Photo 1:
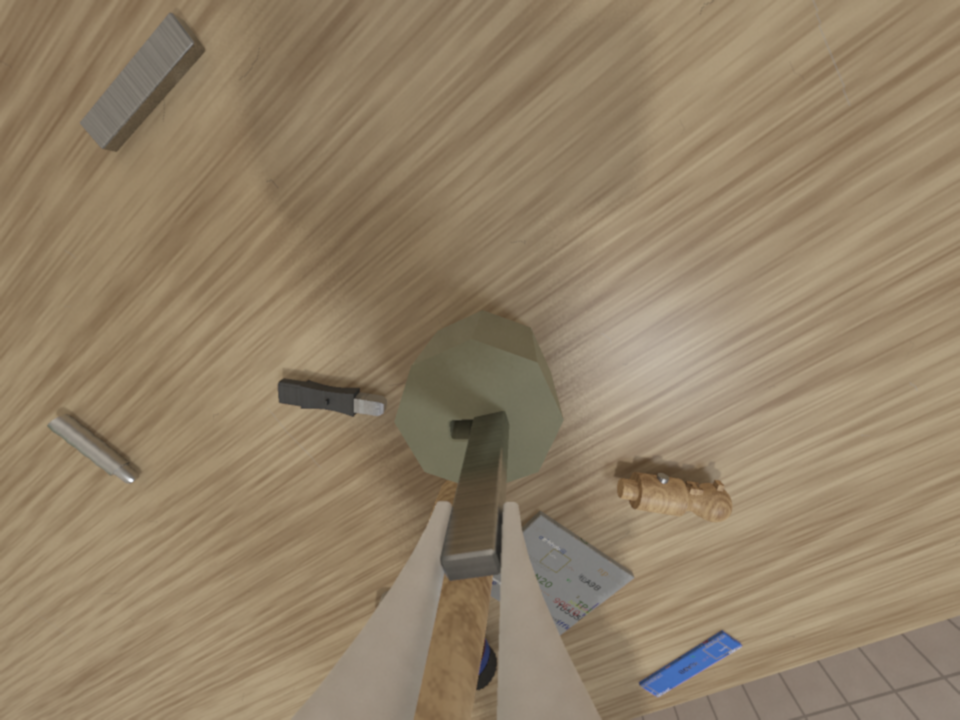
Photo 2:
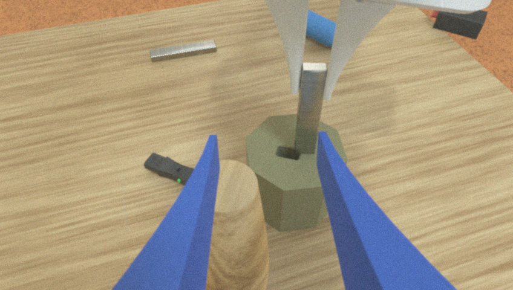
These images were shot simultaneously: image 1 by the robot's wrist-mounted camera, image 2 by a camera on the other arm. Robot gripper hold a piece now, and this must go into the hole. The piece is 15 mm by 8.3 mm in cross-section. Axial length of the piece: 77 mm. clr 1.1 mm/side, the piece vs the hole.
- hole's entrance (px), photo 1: (468, 430)
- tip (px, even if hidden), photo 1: (491, 420)
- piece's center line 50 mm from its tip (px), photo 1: (480, 496)
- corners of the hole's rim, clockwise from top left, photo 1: (448, 420), (486, 420), (487, 440), (450, 440)
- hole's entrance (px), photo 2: (288, 152)
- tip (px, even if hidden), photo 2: (304, 150)
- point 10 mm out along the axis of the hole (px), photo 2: (289, 143)
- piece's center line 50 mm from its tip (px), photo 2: (310, 100)
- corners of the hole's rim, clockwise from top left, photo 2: (278, 144), (301, 149), (298, 160), (275, 155)
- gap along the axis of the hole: 0.3 mm
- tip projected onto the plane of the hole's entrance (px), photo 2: (304, 150)
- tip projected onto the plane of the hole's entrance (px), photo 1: (491, 420)

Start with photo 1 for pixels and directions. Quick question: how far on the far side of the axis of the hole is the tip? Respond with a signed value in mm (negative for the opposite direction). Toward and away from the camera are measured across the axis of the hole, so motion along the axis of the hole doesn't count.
-7.1

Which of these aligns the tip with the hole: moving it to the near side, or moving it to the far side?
far side

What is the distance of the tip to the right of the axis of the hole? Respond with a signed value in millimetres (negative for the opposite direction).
9.7

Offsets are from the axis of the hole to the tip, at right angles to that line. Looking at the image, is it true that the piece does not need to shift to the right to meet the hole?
Yes

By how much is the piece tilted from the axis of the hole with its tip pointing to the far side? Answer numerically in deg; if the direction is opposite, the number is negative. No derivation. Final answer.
-0.1

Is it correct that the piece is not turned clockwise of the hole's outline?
Yes

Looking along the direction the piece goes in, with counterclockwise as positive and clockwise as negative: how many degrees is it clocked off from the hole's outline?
13.1°

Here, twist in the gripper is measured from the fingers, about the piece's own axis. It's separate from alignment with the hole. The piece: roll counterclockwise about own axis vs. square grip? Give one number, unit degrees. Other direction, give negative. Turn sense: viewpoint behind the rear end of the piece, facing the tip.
13.1

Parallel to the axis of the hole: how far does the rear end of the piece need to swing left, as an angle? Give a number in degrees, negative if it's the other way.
-0.9
